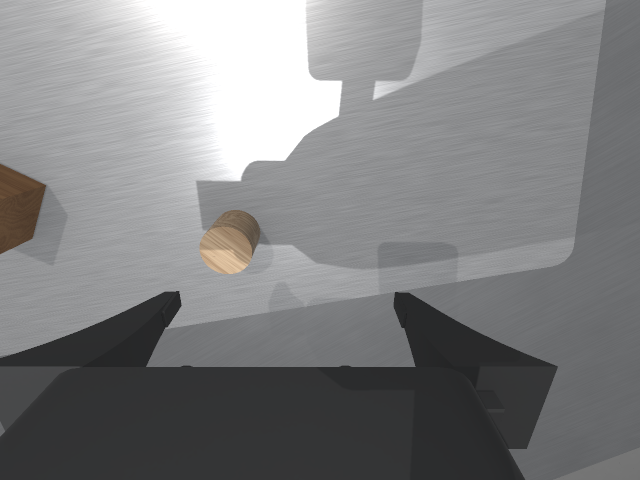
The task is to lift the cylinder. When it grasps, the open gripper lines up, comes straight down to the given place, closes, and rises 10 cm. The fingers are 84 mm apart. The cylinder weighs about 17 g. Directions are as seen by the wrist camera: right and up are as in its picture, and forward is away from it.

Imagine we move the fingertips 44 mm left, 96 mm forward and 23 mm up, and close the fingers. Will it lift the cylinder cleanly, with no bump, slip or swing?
Yes.

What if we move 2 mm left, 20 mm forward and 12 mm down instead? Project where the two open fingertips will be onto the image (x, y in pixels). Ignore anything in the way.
(194, 316) and (378, 316)

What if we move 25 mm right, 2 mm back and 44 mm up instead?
(243, 184) and (459, 186)

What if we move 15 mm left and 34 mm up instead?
(143, 212) and (356, 214)

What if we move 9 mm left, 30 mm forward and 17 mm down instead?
(189, 321) and (362, 321)

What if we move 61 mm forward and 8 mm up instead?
(225, 265) and (370, 266)

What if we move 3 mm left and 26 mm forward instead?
(198, 288) and (376, 289)

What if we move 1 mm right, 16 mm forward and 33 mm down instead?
(199, 366) and (389, 366)
